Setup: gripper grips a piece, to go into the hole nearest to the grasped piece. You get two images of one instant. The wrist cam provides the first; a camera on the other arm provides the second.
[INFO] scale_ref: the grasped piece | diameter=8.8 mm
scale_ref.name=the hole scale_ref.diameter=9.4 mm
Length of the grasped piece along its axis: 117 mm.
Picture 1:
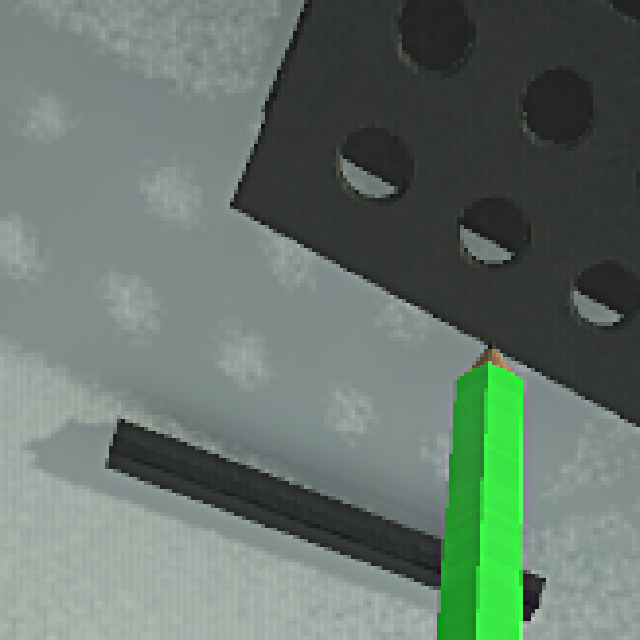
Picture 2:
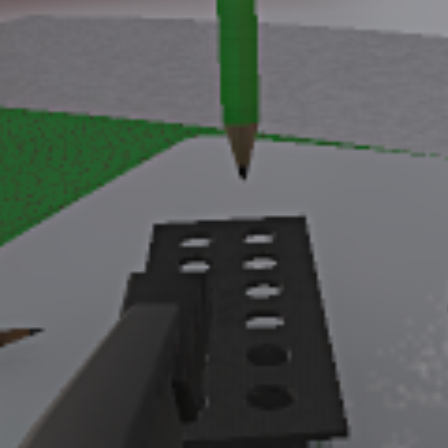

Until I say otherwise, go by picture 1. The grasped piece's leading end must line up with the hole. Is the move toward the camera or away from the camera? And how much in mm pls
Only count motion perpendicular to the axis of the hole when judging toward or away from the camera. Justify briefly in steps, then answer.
Picture 1: leading end at x=491, y=347, hole at x=493, y=233
Picture 2: leading end at x=243, y=179, hole at x=267, y=355
Let g be the gap along the axis, d the offset away from picture 1's camera, and s the offset to the right in picture 1
s ≈ 0.4 mm
In picture 1 it looks 12.3 mm out along the axis: 0.37 g + 0.93 d = 12.3
In picture 2 it looks 36.2 mm out along the axis: 0.88 g + 0.21 d + 0.43 s = 36.2
Solving: g = 41.7 mm, d = -3.4 mm
Answer: 3.4 mm away
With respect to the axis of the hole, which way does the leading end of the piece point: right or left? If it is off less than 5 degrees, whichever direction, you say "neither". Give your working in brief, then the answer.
Leading end at x=491, y=347
50 mm back along its center line: x=481, y=581
If it were straight, that would be at x=481, y=581
The difference has a component of 0.0 px right
At about 10.26 px/mm, that's 0.0 / 10.26 = 0.0 mm
Its tail end leans asin(0.0 / 50) = 0° that way
Answer: neither
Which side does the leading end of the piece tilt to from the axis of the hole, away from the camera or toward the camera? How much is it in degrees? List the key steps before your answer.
If it were straight, the piece would be seen about 25° from end-on
It's seen about 25° from end-on
Its tail end leans 25 - 25 = 0°
Answer: 0 degrees
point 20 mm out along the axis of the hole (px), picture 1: x=490, y=295
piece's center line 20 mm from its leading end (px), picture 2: x=239, y=85
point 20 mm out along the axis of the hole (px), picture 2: x=263, y=273
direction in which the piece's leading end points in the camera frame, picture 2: [0.00, 0.89, 0.46]
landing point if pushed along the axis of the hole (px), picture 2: x=253, y=358
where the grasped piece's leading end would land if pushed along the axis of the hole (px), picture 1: x=497, y=209
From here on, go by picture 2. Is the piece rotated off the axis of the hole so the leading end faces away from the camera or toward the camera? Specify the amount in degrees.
0 degrees
